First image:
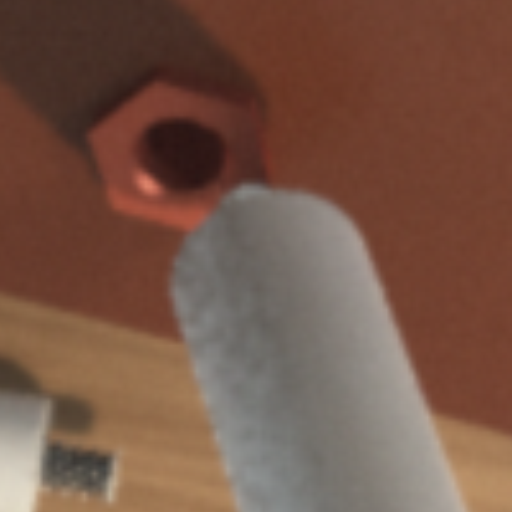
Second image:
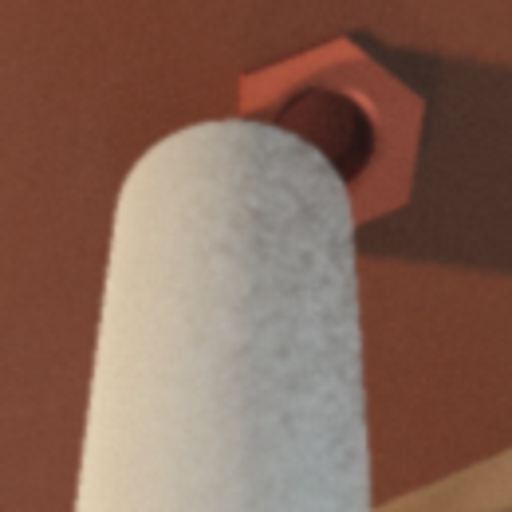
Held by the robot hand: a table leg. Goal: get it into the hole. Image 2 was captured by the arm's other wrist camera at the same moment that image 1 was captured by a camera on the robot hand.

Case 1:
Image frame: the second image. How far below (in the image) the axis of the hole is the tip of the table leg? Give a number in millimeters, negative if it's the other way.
1.2
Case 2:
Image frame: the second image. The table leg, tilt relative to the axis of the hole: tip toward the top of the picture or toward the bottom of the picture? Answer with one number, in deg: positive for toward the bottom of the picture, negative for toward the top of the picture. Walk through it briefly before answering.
Tip at (236, 162)
50 mm back along its center line: (225, 472)
If it were straight, that would be at (303, 298)
The difference has a component of 182.7 px toward the bottom of the picture
At about 13.1 px/mm, that's 182.7 / 13.1 = 13.9 mm
Its back end leans asin(13.9 / 50) = 16° that way, so its tip points toward the top of the picture
Final answer: -16
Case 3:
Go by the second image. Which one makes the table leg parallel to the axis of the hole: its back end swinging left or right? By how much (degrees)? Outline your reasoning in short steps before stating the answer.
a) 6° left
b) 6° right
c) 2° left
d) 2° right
Tip at (236, 162)
50 mm back along its center line: (225, 472)
If it were straight, that would be at (303, 298)
The difference has a component of 74.4 px left
At about 14.2 px/mm, that's 74.4 / 14.2 = 5.2 mm
Its back end leans asin(5.2 / 50) = 6° that way, so its tip points right
Final answer: b
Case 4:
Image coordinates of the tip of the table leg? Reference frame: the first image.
(250, 220)
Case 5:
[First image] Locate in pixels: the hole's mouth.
(179, 160)
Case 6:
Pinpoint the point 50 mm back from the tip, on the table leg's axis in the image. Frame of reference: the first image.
(336, 469)
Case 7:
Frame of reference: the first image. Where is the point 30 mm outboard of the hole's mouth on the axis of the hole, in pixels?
(145, 324)
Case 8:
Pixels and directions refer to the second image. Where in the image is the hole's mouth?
(327, 141)
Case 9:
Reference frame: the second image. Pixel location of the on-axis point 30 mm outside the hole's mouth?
(382, 200)
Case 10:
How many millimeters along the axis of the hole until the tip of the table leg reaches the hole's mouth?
4.1 mm
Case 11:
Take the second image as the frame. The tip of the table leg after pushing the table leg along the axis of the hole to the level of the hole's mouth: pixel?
(233, 155)
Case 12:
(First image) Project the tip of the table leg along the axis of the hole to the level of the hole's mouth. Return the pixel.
(253, 199)
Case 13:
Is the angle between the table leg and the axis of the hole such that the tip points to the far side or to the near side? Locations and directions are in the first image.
Far side
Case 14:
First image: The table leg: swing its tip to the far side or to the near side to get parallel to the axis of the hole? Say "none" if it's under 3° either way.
Near side
